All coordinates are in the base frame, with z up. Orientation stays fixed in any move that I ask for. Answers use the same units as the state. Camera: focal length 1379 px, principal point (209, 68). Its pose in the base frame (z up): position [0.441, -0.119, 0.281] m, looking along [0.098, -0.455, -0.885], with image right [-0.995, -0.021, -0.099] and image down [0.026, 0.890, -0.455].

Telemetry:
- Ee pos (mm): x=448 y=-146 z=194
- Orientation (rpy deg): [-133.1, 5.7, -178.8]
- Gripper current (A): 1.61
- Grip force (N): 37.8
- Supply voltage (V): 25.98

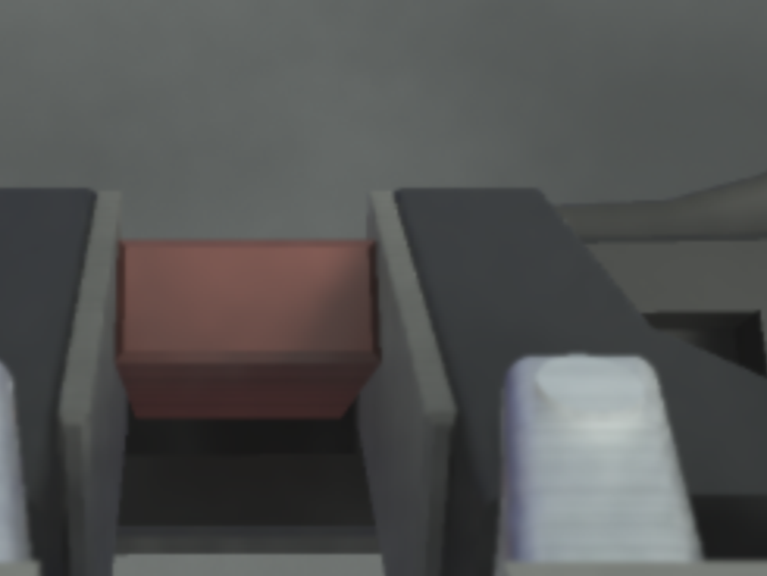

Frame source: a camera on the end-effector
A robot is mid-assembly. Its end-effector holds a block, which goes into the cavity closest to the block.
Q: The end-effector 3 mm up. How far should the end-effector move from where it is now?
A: x=0 y=0 z=3
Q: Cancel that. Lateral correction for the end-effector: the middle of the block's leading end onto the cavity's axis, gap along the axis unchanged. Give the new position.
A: x=448 y=-145 z=194
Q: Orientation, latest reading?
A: [-133.1, 5.7, -178.8]
